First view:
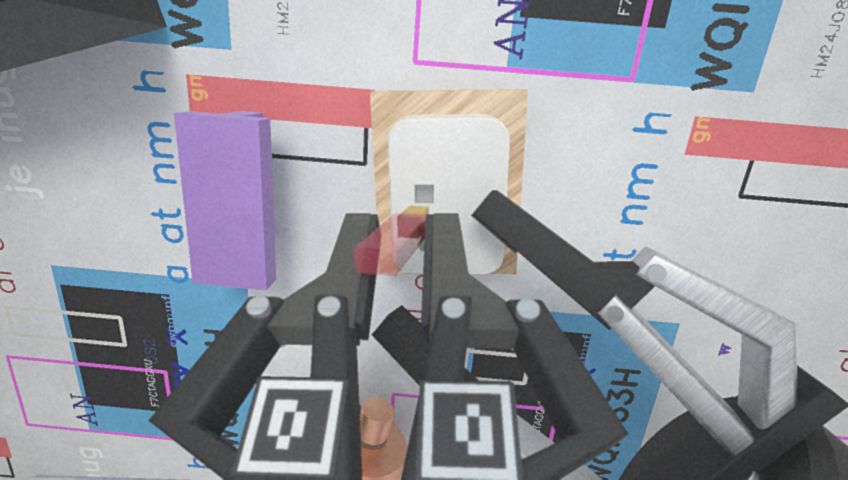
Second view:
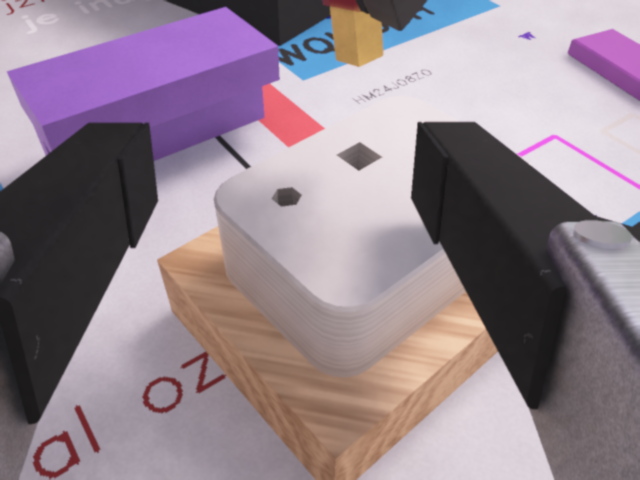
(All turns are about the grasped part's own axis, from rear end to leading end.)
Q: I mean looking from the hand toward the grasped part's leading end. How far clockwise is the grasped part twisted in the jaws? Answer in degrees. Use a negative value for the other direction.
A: 0

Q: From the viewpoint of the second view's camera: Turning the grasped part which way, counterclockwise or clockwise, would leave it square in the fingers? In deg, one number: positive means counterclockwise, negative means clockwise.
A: 0

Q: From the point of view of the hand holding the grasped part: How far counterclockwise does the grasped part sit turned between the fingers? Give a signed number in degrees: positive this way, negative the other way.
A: 0
